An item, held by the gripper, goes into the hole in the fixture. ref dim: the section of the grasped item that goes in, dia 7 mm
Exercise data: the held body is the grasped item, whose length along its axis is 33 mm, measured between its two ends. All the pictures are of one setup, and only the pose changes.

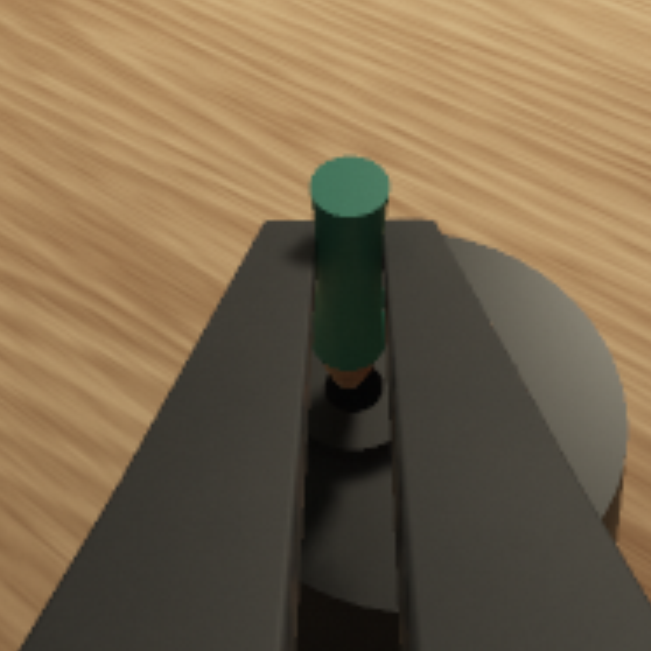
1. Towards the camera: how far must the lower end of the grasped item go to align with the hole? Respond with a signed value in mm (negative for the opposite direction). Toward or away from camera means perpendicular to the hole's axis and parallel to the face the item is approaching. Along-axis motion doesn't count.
1.0

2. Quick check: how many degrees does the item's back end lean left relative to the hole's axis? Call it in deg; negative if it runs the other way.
0
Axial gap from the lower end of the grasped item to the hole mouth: 0.2 mm

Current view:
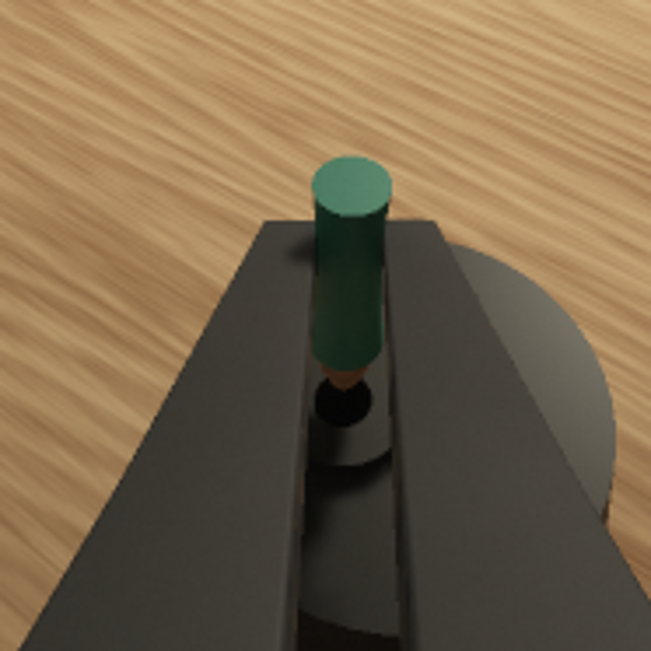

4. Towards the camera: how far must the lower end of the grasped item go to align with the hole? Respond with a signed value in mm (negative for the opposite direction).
1.6

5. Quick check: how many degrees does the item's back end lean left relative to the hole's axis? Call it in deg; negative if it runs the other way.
-2
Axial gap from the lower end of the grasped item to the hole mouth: 1.8 mm

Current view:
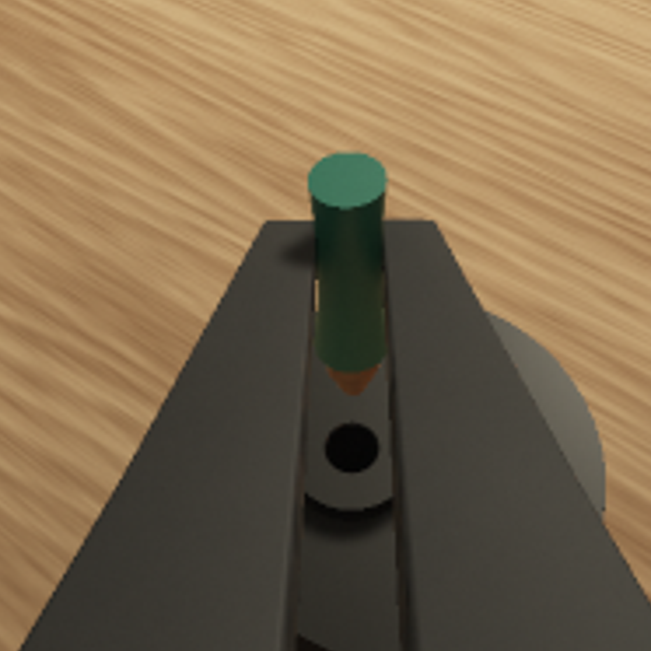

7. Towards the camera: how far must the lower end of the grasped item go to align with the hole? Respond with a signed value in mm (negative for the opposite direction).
-6.5

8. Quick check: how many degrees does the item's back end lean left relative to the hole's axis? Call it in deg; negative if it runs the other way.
1
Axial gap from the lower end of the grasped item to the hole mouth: 19.5 mm

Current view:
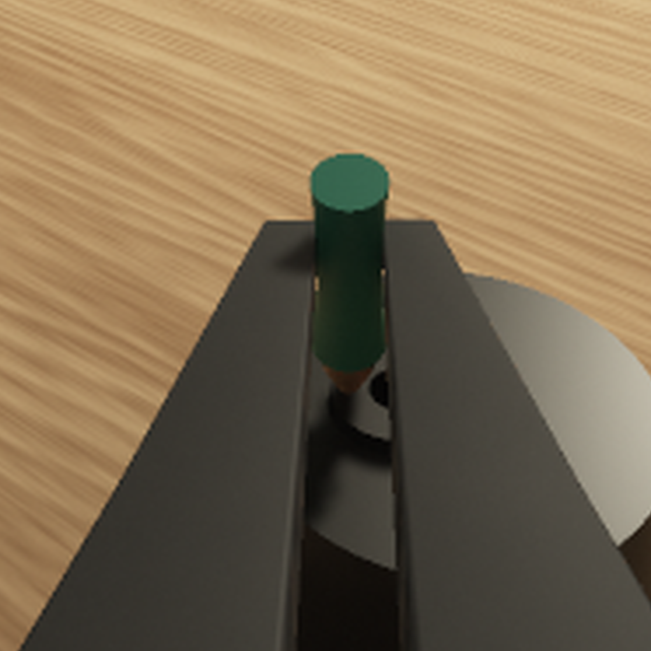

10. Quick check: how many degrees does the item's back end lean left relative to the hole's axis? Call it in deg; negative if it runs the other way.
2
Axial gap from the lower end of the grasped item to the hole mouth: 0.5 mm

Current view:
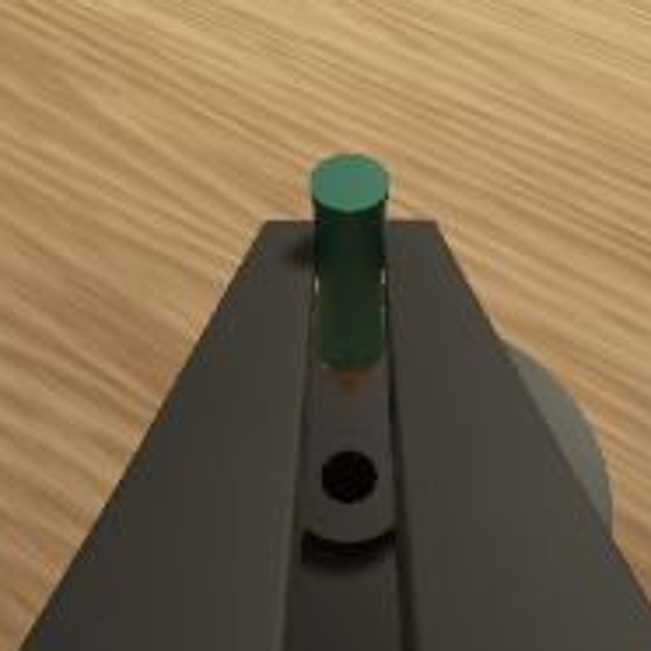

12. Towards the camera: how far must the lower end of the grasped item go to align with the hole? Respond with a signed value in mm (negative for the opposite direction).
0.0

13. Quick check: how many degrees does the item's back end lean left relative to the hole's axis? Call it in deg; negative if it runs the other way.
0
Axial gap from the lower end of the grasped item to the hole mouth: 16.9 mm

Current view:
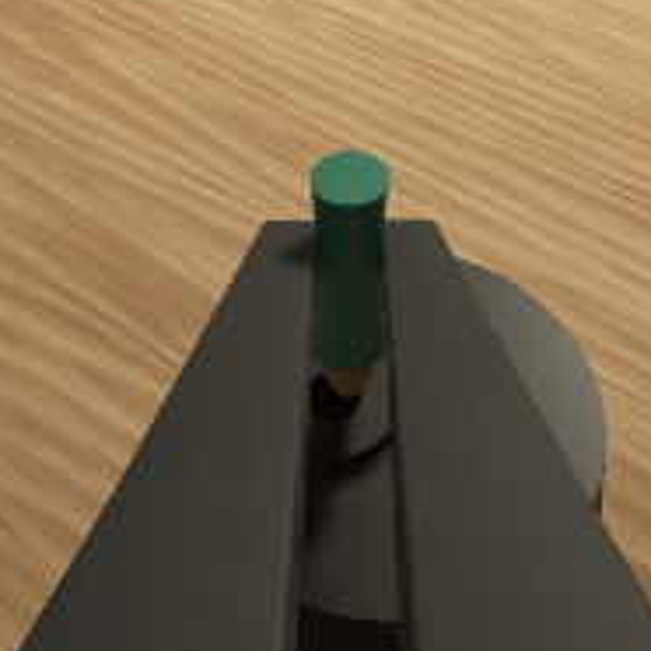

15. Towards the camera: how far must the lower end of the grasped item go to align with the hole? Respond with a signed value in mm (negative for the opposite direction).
-0.1

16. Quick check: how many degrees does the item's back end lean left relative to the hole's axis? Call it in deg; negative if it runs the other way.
0
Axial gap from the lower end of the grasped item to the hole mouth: 1.6 mm

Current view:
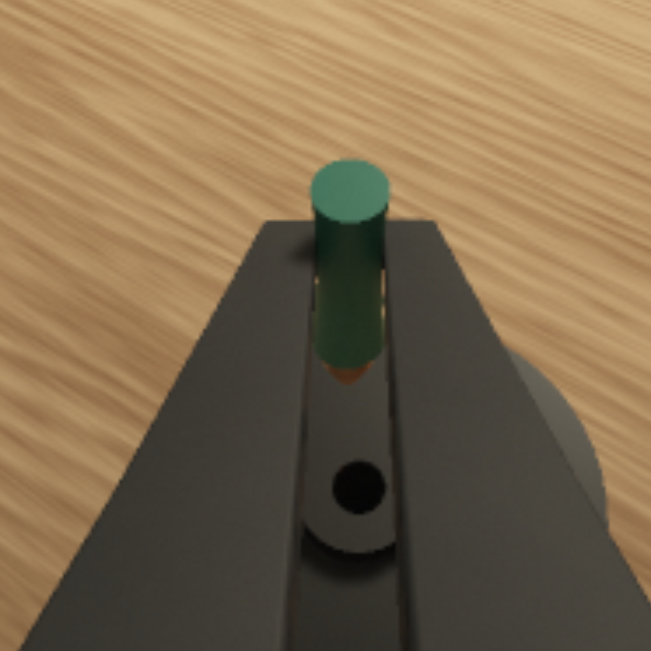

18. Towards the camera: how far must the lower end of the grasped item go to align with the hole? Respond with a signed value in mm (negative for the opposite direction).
-3.0

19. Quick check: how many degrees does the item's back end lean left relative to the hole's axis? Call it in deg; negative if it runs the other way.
0
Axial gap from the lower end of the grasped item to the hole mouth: 27.3 mm
